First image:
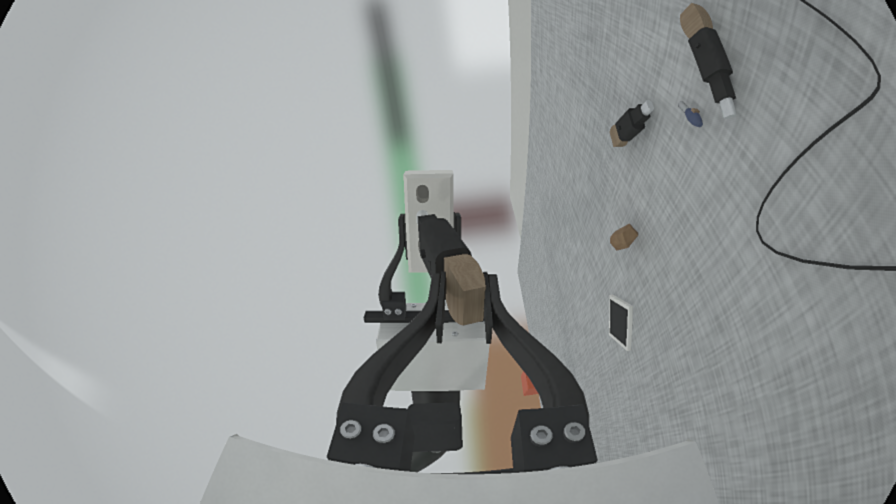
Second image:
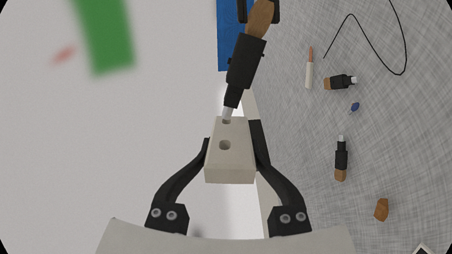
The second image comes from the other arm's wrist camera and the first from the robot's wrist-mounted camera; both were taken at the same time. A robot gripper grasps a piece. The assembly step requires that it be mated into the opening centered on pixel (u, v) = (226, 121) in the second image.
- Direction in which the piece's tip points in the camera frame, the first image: [-0.30, -0.47, 0.83]
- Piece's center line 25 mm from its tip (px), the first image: (432, 235)
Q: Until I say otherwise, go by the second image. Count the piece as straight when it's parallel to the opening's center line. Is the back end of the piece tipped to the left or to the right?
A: right
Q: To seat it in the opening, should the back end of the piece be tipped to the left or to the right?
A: left
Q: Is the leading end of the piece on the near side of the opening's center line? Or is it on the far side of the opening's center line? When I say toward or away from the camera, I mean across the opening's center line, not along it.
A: Near side
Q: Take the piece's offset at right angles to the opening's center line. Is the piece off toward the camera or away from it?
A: toward
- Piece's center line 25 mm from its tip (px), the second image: (235, 87)
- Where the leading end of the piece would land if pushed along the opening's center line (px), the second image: (225, 128)
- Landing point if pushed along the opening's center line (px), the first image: (422, 212)
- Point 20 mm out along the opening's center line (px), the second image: (226, 99)
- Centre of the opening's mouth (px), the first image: (422, 194)
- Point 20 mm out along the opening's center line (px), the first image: (420, 202)
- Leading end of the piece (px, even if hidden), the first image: (422, 218)
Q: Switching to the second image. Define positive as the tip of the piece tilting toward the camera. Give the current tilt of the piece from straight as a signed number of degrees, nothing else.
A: -5.9
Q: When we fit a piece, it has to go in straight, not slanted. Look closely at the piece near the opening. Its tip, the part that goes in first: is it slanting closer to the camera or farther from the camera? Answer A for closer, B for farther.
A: B
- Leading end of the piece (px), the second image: (226, 116)
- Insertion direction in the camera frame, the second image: [-0.01, 0.87, 0.49]
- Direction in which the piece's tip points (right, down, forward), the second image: [-0.27, 0.79, 0.56]
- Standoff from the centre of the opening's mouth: 10.9 mm
